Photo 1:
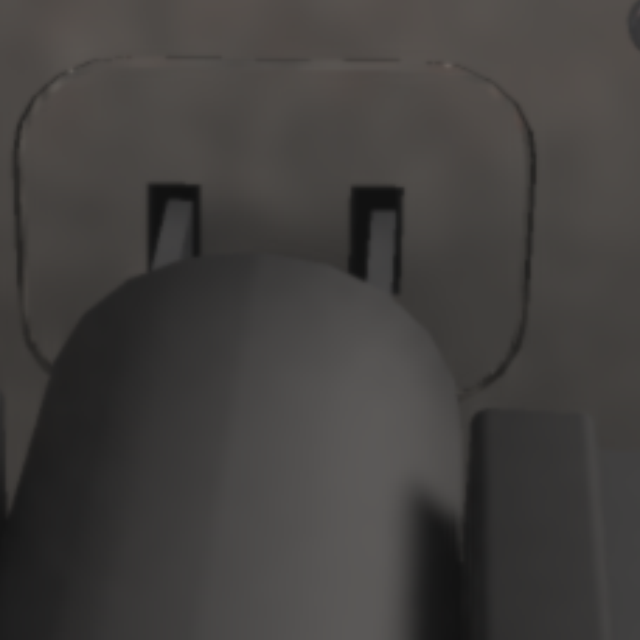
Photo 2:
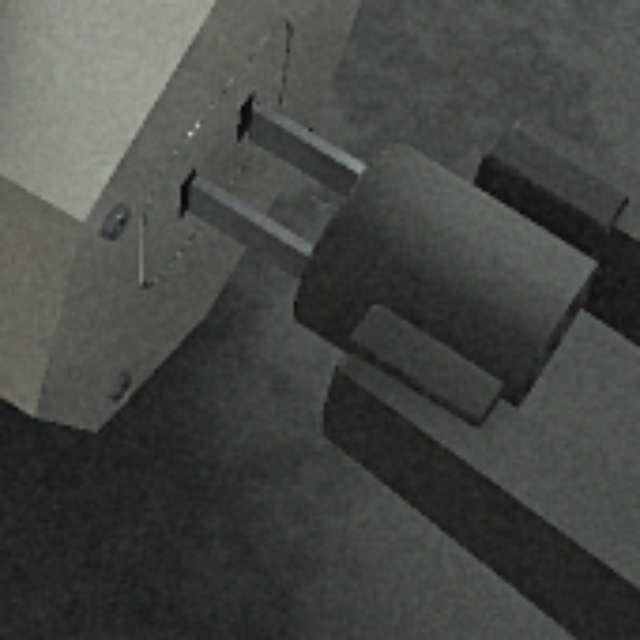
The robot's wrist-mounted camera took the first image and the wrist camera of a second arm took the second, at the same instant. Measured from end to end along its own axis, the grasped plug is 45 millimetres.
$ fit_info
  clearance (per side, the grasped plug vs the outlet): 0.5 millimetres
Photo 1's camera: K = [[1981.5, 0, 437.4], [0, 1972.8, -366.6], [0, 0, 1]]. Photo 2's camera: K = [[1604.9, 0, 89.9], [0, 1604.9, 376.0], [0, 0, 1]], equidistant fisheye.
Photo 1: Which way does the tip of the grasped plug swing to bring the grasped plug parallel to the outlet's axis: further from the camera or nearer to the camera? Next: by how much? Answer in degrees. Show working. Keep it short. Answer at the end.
Tip at (281, 244)
20 mm back along its center line: (248, 473)
If it were straight, that would be at (263, 472)
The difference has a component of 1.9 px further from the camera
At about 15.13 px/mm, that's 1.9 / 15.13 = 0.1 mm
Its rear end leans asin(0.1 / 20) = 0° that way
Answer: 0 deg
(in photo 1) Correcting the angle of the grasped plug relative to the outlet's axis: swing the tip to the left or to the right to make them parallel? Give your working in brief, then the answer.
Tip at (281, 244)
20 mm back along its center line: (248, 473)
If it were straight, that would be at (263, 472)
The difference has a component of 15.2 px to the left
At about 18.75 px/mm, that's 15.2 / 18.75 = 0.8 mm
Its rear end leans asin(0.8 / 20) = 2° that way, so its tip points to the right
Answer: Left
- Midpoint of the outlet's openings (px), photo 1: (275, 240)
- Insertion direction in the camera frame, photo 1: [-0.03, -0.32, 0.95]
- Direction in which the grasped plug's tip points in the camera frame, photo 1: [0.01, -0.32, 0.95]
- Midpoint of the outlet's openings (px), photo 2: (216, 155)
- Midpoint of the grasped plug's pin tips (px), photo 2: (221, 154)
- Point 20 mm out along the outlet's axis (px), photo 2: (363, 238)
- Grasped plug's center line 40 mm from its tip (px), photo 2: (512, 336)
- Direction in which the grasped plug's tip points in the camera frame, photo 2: [-0.80, -0.54, 0.26]
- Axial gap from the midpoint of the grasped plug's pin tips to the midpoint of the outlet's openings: 0.4 mm
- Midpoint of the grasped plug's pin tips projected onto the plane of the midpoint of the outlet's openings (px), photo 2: (218, 153)
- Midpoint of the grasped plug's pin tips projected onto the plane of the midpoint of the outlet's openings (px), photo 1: (281, 240)
